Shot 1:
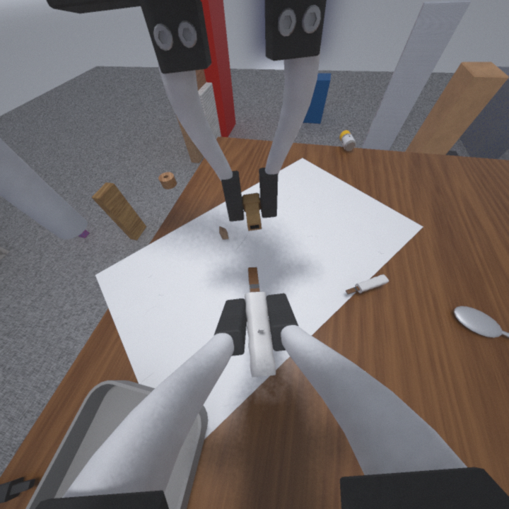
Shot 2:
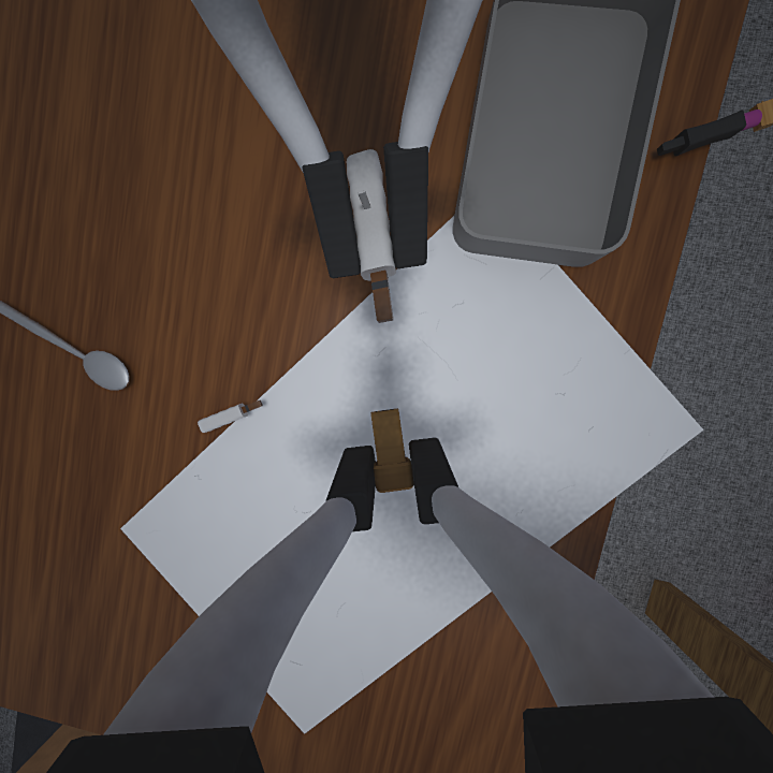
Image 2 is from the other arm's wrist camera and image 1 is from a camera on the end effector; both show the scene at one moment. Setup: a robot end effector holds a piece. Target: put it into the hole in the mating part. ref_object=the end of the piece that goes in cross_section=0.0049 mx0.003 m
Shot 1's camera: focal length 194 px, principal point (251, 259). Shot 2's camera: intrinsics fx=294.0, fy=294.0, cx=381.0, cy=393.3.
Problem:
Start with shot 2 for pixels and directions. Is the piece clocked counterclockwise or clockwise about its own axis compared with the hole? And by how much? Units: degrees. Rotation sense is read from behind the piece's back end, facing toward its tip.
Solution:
Unclear from this view: somewhere between 33.0° clockwise and 1.0° clockwise. A closer look or another angle would help.
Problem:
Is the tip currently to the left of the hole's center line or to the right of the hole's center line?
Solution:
Right
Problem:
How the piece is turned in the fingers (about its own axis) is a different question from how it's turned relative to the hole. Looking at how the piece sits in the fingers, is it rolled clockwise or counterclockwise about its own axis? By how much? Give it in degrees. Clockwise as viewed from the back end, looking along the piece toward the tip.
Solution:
Hard to tell from this view: somewhere between 34.0° clockwise and 1.0° clockwise. A closer look or another angle would help.
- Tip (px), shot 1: (252, 268)
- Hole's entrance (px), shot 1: (254, 226)
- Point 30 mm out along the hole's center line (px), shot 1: (260, 271)
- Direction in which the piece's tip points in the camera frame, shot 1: [-0.09, -0.88, 0.47]
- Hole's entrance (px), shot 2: (384, 410)
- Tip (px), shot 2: (385, 320)
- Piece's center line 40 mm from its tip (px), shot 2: (367, 193)
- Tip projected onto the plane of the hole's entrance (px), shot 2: (397, 408)
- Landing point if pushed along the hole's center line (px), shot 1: (248, 227)
